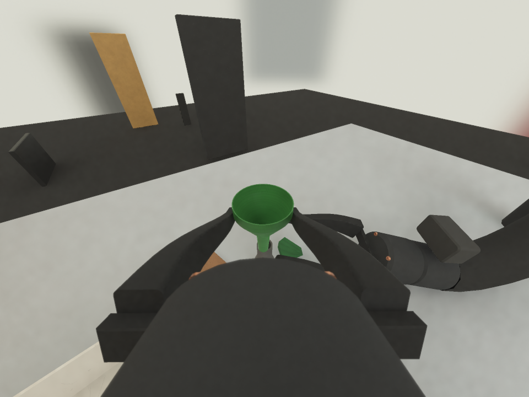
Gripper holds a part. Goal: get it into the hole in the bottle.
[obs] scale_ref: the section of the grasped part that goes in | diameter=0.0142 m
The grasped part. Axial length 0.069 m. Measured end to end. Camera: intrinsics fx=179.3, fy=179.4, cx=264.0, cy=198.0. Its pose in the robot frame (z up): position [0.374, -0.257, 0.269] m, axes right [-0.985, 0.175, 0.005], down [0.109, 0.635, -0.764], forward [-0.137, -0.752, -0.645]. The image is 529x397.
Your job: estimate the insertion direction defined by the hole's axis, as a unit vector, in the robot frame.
[0.00, 0.00, -1.00]

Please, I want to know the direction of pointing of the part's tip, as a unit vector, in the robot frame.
[-0.01, 0.00, -1.00]

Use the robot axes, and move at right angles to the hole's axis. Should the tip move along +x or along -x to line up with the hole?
-x

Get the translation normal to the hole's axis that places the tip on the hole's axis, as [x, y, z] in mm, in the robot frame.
[-3.8, -12.4, 0.0]

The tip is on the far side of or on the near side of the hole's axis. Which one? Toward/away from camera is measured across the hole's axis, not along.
Near side

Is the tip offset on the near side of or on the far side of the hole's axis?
Near side

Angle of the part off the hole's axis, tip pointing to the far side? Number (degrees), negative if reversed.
0
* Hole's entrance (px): (264, 244)
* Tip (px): (263, 247)
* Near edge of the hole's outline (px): (264, 250)
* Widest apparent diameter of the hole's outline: 13 px
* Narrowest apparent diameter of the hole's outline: 11 px
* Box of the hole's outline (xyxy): [258, 239, 271, 250]
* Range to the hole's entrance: 22.8 cm
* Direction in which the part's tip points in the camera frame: [0.00, 0.76, 0.64]
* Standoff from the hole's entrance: 11.9 mm
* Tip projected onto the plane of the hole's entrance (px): (263, 253)
